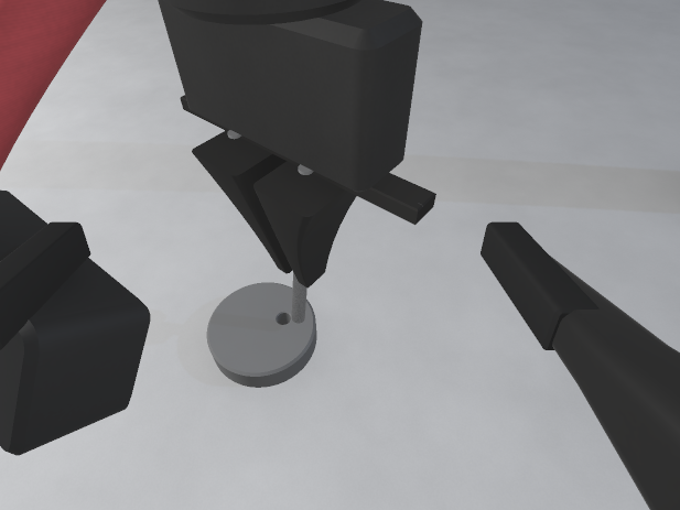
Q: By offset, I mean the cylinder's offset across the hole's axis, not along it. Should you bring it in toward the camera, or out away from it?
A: Out away from it
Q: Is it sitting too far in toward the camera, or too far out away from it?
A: Too far in toward the camera
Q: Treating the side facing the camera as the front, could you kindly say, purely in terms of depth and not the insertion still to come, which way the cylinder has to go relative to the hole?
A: Toward the back
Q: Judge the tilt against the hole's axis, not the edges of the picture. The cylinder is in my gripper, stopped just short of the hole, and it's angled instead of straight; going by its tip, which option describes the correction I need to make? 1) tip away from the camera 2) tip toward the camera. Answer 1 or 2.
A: 1
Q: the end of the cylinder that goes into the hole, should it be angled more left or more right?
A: right
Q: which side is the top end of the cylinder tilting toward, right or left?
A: right
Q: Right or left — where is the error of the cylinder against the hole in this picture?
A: Right
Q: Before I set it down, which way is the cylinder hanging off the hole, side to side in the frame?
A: Right
